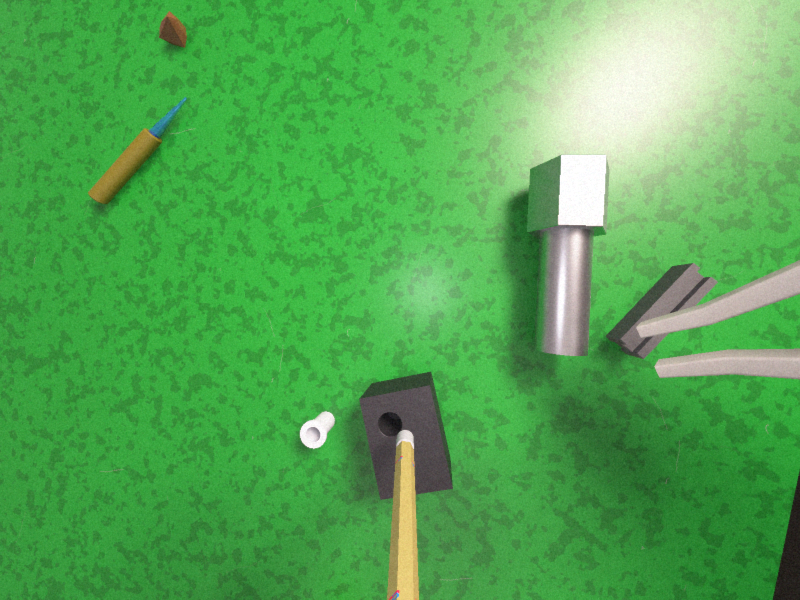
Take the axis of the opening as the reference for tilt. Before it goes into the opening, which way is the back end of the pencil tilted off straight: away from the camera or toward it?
The back end is tilted 4° away from the camera.
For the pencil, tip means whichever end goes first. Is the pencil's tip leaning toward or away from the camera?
It's leaning toward the camera.
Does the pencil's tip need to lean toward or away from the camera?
It needs to lean away from the camera.
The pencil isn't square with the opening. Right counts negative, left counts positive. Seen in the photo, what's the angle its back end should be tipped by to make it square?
7°
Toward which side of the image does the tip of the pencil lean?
Left
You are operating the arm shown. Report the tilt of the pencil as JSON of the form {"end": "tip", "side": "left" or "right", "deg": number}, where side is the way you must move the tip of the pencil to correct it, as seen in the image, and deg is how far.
{"end": "tip", "side": "right", "deg": 7}
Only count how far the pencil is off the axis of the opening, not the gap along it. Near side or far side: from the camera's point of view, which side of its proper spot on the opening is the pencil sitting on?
Near side
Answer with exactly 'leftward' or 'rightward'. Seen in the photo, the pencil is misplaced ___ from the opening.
rightward
